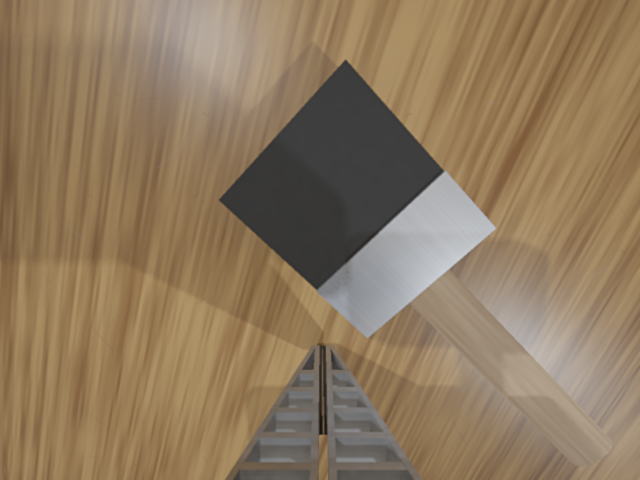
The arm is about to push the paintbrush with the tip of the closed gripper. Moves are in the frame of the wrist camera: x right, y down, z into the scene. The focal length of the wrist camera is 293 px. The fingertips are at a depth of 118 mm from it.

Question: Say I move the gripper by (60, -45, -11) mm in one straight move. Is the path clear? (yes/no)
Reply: no

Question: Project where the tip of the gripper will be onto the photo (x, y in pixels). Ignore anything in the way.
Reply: (488, 243)

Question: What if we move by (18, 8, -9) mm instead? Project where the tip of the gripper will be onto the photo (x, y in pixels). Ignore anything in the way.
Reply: (370, 386)
